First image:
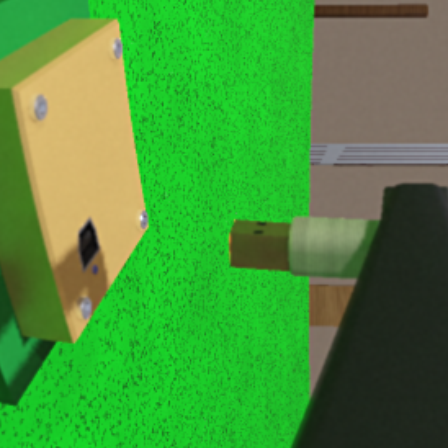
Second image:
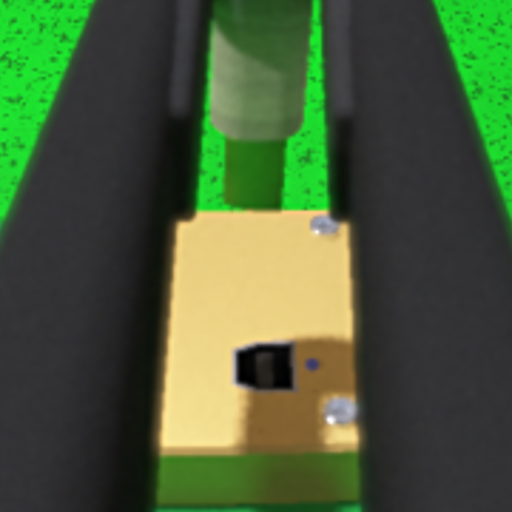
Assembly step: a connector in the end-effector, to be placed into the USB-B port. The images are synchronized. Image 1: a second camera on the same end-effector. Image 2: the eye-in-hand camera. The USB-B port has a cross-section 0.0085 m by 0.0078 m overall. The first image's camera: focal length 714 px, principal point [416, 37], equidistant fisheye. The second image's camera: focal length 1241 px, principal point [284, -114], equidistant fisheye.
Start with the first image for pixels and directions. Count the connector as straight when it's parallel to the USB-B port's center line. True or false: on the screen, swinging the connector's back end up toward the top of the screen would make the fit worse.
False
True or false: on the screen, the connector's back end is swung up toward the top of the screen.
False
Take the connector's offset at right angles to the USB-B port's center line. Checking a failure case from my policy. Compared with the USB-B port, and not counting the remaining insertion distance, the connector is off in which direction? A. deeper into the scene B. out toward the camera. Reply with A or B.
A
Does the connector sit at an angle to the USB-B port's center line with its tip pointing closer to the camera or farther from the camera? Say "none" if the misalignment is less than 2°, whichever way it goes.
closer
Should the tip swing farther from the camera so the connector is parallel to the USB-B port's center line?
yes
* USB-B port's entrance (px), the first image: [87, 242]
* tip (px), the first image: [232, 241]
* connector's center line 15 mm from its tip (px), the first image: [306, 246]
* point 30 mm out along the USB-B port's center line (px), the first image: [223, 252]
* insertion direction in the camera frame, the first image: [-1.00, 0.00, 0.00]
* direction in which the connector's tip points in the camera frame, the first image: [-1.00, -0.04, -0.05]
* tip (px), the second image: [252, 192]
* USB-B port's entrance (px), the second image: [264, 366]
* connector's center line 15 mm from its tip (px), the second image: [258, 96]
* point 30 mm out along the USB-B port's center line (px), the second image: [261, 215]
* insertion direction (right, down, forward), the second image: [0.00, 0.88, 0.47]
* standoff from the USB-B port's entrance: 31.5 mm
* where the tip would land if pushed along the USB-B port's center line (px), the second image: [256, 352]
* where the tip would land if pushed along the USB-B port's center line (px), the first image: [91, 232]
